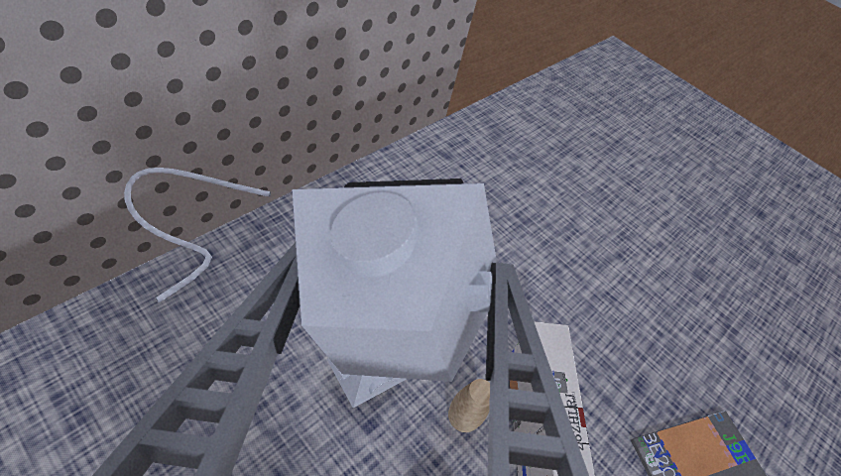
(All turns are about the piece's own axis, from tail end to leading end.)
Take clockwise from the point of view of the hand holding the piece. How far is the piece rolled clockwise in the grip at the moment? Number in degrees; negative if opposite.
-13
